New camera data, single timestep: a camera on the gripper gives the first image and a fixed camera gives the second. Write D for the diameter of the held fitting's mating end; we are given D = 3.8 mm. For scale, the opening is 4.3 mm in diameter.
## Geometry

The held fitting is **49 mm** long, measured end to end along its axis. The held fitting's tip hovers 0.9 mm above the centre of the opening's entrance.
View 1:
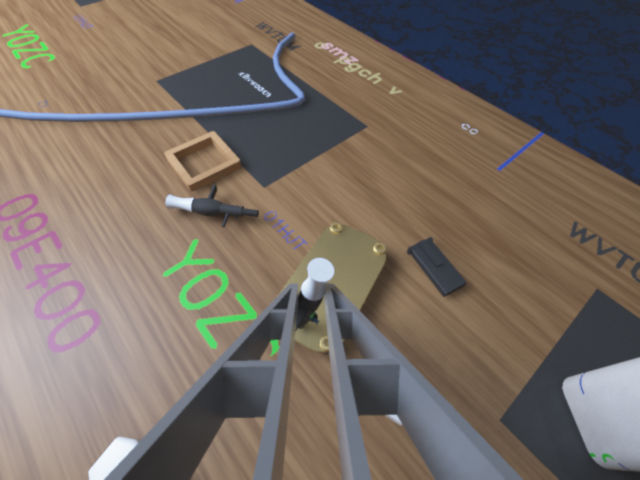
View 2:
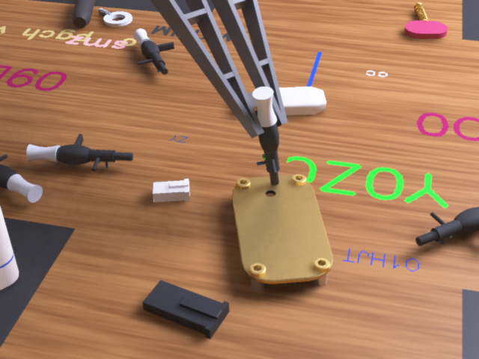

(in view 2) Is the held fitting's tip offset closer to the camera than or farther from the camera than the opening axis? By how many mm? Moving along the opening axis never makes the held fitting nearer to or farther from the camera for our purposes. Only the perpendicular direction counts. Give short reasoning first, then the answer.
View 2: tip at (274, 182), opening at (270, 193)
View 1: tip at (300, 324), opening at (312, 316)
Let g be the gap along the axis, d the offset away from view 2's camera, and s the offset to the right in view 2
s ≈ 1.8 mm
In view 2 it looks 4.7 mm out along the axis: 0.78 g + 0.63 d = 4.7
In view 1 it looks -3.3 mm out along the axis: 0.33 g - 0.74 d + 0.59 s = -3.3
Solving: g = 0.9 mm, d = 6.3 mm
Answer: 6.3 mm farther

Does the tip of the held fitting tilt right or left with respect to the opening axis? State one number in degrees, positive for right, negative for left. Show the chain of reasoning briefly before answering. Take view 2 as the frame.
Tip at (274, 182)
30 mm back along its center line: (267, 130)
If it were straight, that would be at (275, 125)
The difference has a component of 7.9 px left
At about 2.45 px/mm, that's 7.9 / 2.45 = 3.2 mm
Its rear end leans asin(3.2 / 30) = 6° that way, so its tip points right
Answer: +6

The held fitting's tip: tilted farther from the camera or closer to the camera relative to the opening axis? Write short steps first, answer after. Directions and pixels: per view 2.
Tip at (274, 182)
30 mm back along its center line: (267, 130)
If it were straight, that would be at (275, 125)
The difference has a component of 4.7 px closer to the camera
At about 1.36 px/mm, that's 4.7 / 1.36 = 3.5 mm
Its rear end leans asin(3.5 / 30) = 7° that way, so its tip points farther from the camera
Answer: Farther
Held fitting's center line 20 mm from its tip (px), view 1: (307, 306)
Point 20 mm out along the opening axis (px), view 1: (313, 299)
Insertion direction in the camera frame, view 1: [-0.02, 0.54, 0.84]
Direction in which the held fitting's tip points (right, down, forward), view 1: [-0.18, 0.55, 0.81]
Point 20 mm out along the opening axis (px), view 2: (271, 155)
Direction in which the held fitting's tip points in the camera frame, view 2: [0.13, 0.71, 0.69]
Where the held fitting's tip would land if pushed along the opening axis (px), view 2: (274, 184)
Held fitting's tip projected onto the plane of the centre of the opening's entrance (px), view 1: (300, 325)
